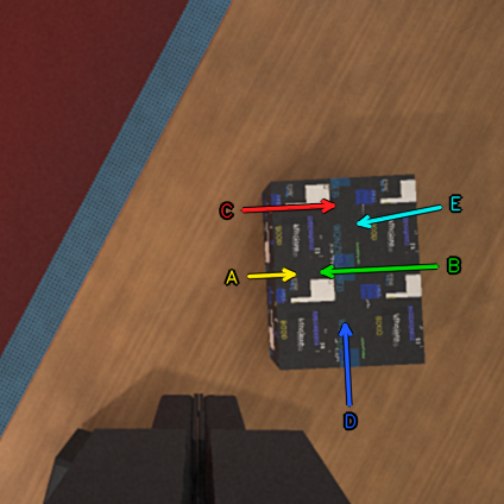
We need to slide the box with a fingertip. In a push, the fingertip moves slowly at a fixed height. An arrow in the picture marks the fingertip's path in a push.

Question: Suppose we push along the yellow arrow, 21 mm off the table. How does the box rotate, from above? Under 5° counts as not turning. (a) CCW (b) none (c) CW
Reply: b
